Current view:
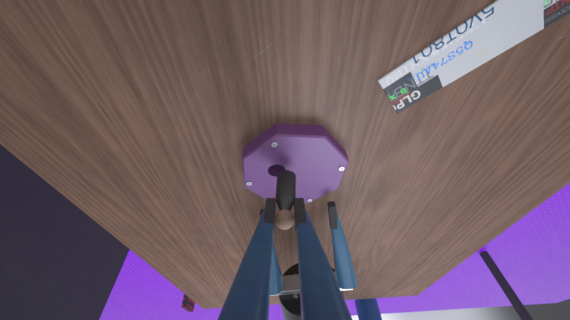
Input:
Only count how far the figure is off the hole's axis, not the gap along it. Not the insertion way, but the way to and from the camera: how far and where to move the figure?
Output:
4 mm farther from the camera
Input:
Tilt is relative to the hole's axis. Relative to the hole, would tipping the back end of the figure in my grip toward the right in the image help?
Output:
Yes
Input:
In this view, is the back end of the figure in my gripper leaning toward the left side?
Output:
Yes
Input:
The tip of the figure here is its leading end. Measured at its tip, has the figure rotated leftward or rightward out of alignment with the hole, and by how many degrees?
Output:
Rightward, 5°
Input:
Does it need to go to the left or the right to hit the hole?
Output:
left
